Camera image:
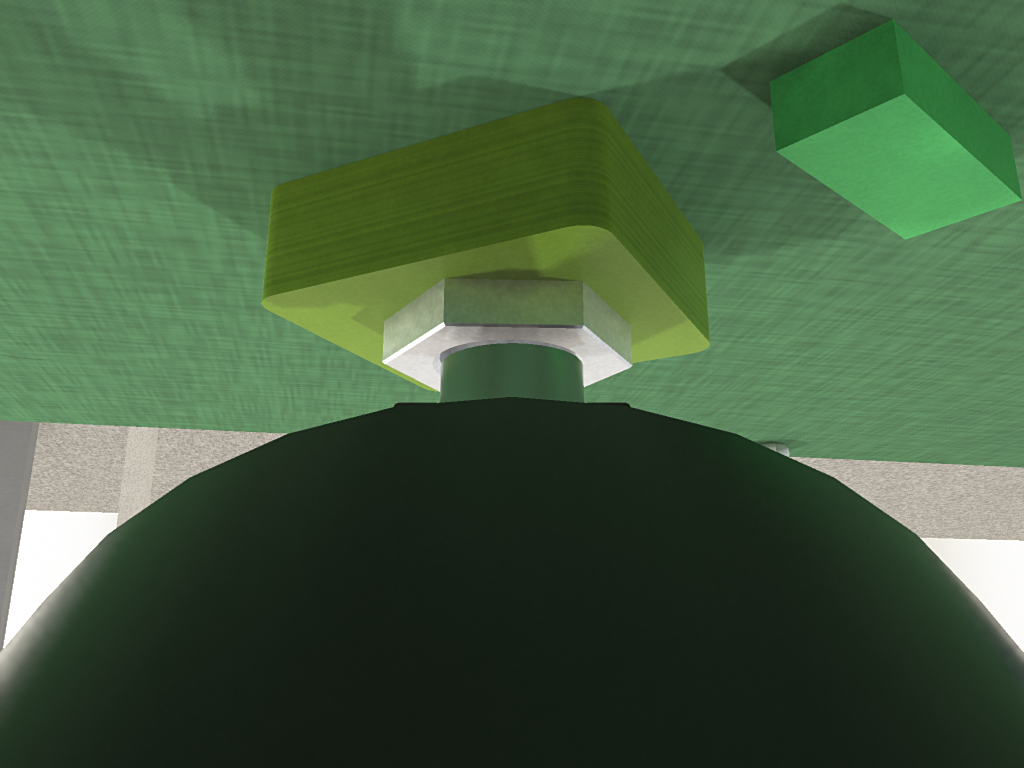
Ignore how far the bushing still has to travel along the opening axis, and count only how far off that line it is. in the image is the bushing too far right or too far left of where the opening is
too far right
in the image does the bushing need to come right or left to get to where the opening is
left
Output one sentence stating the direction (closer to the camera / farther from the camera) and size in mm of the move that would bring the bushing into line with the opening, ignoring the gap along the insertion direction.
Move it 12.2 mm farther from the camera.
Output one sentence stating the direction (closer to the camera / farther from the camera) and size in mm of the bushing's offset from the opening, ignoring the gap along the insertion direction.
The bushing is 12.2 mm closer to the camera.
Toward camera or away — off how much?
12.2 mm toward the camera.
